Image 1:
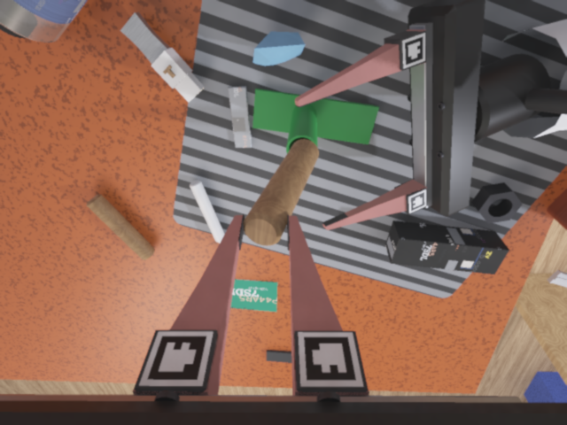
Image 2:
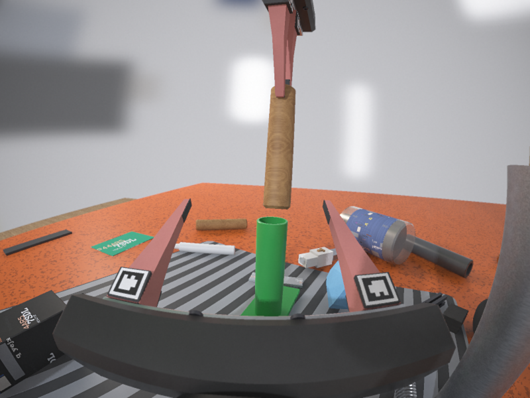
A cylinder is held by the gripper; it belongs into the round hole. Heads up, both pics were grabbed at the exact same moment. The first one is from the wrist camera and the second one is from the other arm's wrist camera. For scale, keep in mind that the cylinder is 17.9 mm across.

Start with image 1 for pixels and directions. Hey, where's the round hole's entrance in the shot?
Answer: (301, 150)

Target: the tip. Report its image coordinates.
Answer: (305, 151)

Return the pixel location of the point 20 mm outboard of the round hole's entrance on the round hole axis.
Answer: (300, 163)

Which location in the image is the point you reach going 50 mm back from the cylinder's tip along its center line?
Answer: (283, 190)

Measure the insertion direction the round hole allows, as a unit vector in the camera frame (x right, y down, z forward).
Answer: [0.07, -0.55, 0.83]

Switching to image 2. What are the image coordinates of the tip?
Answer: (276, 208)

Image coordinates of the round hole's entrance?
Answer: (272, 220)

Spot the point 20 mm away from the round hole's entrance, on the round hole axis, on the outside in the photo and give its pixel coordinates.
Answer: (273, 190)

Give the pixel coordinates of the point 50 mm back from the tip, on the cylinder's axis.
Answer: (280, 134)

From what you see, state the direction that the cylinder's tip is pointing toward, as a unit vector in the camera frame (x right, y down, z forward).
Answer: [-0.06, 1.00, -0.04]

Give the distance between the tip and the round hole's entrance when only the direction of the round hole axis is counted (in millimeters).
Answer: 8.7 mm

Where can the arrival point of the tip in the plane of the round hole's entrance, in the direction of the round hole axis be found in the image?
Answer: (275, 221)

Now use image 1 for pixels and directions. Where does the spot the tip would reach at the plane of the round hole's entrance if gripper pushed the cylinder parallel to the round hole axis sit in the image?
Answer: (305, 146)

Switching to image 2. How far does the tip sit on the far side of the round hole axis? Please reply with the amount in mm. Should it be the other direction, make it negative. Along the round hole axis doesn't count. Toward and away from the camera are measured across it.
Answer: -3.0

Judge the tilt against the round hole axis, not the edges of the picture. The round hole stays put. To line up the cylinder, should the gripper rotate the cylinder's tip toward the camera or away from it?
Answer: Rotate the tip 12° away from the camera.

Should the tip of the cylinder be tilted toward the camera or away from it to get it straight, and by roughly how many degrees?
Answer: Away from the camera, 12°

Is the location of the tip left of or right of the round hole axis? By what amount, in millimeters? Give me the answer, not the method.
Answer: right, 2.4 mm

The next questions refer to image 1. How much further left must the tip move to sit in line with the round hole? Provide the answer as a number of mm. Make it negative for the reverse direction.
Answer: 2.4

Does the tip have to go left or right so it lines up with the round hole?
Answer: left
